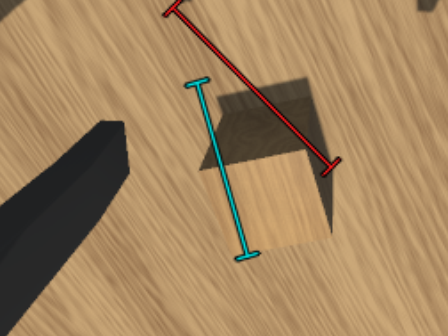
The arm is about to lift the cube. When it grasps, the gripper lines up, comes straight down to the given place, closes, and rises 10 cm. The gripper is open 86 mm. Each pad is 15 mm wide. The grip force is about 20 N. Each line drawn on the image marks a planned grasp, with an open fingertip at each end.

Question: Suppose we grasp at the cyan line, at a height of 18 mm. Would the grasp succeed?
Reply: Yes.
